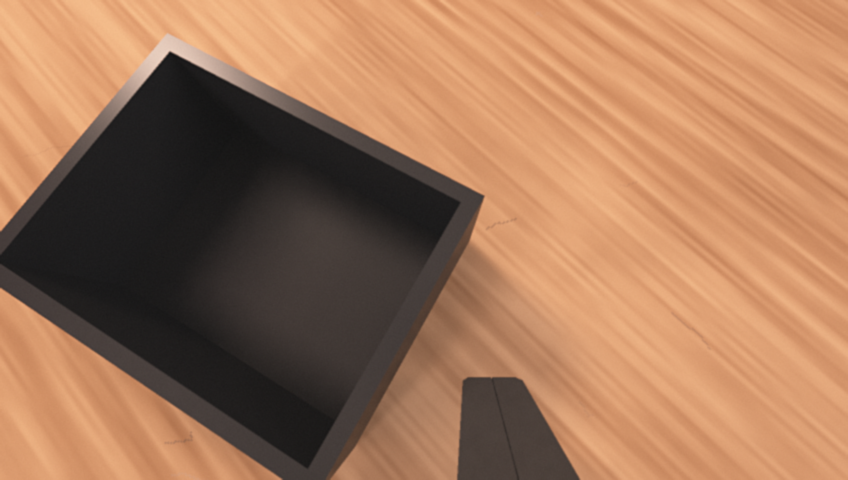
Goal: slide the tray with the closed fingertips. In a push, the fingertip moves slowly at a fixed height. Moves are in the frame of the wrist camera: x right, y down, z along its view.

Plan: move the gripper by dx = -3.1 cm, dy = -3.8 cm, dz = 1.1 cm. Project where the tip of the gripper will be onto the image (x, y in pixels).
(363, 223)

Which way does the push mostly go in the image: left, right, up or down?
up

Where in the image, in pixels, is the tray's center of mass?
(272, 255)

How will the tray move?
It slides, and turns counterclockwise by about 15° (seen from above).
